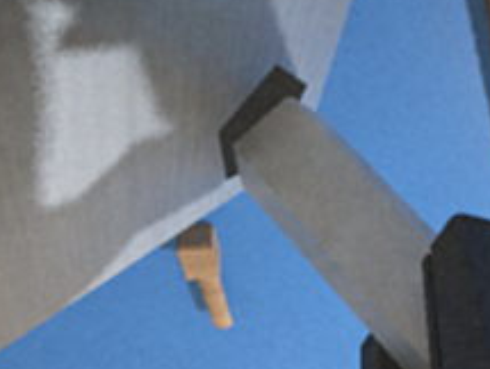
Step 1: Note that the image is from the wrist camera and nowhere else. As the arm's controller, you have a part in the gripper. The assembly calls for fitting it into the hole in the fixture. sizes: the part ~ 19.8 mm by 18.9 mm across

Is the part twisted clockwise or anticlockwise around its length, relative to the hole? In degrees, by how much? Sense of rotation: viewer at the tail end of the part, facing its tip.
Anticlockwise, 1°

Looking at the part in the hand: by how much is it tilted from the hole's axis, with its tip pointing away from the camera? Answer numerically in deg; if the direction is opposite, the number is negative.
8

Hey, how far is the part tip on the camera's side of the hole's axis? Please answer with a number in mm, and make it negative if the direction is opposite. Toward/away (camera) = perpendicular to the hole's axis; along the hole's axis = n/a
-2

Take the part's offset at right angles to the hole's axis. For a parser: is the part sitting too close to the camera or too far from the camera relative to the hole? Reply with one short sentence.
It is too far from the camera.

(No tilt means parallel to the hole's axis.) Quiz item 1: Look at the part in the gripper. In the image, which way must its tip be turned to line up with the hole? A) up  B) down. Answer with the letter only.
B

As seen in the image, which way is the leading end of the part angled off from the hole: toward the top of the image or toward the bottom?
top
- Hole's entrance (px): (262, 123)
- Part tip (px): (276, 142)
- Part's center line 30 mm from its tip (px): (386, 262)
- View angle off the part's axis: 59°
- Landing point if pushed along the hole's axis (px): (263, 132)
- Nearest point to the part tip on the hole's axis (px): (276, 134)
